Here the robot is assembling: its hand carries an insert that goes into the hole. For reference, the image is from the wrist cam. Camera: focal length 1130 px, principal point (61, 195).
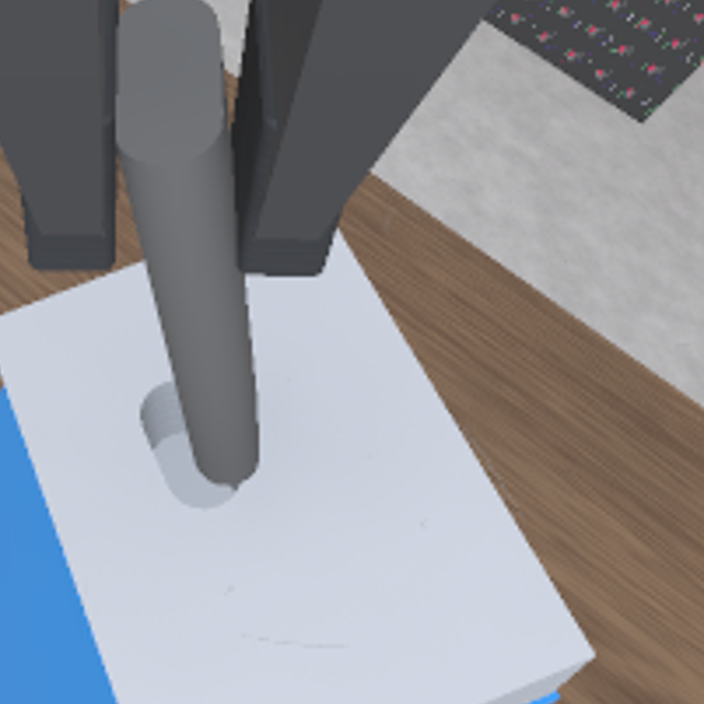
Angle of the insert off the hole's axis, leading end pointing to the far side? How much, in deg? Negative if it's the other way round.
1

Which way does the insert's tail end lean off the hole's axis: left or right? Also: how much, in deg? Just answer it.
Left, 3°

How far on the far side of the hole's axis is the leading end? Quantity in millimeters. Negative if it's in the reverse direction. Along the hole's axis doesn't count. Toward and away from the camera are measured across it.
2.0

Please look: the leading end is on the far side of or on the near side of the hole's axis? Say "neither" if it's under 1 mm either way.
Far side

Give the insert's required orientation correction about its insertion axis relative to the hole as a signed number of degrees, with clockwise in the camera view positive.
-22°

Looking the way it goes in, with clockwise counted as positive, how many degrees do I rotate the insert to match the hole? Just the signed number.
-22
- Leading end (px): (225, 422)
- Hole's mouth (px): (190, 442)
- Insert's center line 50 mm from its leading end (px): (201, 281)
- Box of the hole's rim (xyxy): [140, 380, 241, 508]
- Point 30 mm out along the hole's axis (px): (181, 366)
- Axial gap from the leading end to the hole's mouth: 3.0 mm
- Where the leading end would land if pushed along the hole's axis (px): (225, 429)
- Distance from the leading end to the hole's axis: 6.5 mm
